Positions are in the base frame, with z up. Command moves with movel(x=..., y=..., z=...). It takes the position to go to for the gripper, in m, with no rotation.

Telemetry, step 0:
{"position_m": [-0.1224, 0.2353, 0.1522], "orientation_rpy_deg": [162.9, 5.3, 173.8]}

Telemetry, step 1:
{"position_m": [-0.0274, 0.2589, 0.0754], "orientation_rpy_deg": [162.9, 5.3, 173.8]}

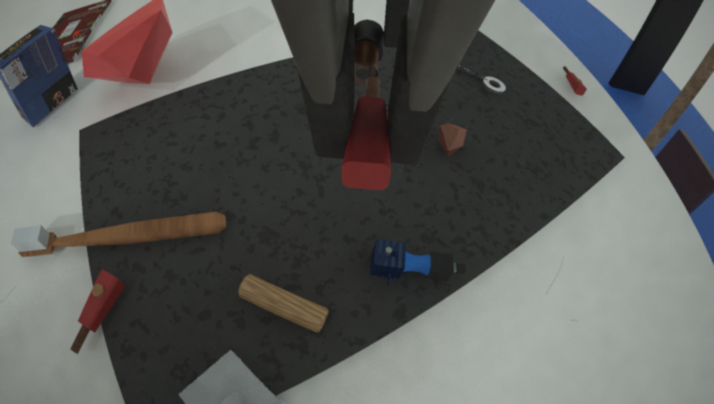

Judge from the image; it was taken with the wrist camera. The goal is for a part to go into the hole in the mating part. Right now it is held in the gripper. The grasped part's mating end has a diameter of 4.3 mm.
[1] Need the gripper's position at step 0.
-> [-0.1224, 0.2353, 0.1522]
